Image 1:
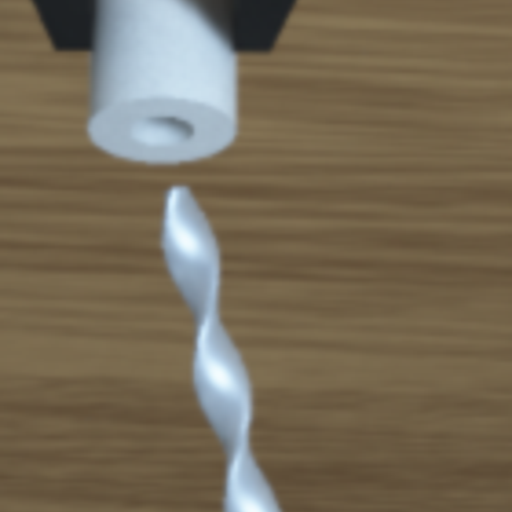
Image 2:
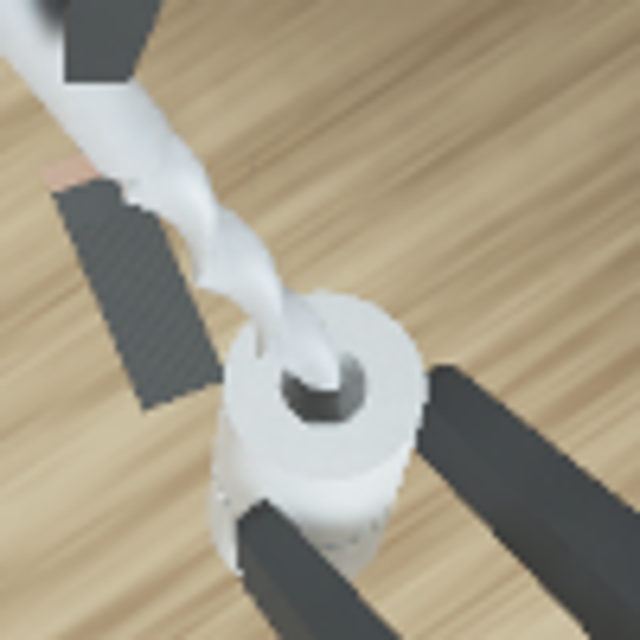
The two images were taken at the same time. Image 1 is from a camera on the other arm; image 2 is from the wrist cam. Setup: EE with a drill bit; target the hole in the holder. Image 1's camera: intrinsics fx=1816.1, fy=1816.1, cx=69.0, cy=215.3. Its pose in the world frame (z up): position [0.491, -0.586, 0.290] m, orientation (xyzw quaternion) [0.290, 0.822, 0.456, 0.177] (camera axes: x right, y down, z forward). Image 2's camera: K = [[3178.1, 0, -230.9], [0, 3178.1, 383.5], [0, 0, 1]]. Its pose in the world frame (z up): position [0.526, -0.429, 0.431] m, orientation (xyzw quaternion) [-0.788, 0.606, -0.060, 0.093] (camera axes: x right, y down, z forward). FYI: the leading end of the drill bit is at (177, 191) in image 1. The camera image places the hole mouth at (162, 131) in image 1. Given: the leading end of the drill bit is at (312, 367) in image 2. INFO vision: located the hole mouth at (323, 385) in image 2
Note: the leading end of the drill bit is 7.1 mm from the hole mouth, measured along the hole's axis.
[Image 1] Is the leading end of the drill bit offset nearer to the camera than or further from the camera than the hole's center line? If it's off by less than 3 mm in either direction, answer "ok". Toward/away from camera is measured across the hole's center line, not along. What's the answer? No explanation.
ok

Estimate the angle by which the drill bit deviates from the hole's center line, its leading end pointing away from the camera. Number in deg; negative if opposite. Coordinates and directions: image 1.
-17.5

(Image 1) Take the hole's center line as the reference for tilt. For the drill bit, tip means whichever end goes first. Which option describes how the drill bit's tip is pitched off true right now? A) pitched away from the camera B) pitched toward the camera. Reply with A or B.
B

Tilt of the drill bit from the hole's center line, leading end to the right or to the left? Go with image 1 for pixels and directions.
left

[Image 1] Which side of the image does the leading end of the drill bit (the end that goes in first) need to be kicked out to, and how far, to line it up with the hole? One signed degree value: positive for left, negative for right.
-13.4°
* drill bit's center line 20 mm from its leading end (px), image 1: (219, 371)
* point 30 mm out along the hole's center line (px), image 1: (159, 391)
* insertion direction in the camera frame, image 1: [0.03, -0.92, 0.40]
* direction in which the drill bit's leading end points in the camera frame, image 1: [-0.22, -0.97, 0.12]
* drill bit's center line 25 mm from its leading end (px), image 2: (206, 235)
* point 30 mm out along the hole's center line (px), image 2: (352, 250)
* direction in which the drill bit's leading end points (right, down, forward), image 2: [0.45, 0.38, 0.81]
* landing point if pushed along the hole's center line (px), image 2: (306, 396)
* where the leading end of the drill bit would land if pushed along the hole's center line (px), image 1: (177, 131)

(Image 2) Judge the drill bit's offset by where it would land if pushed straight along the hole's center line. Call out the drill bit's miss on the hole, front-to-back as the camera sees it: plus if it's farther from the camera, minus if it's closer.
-1 mm
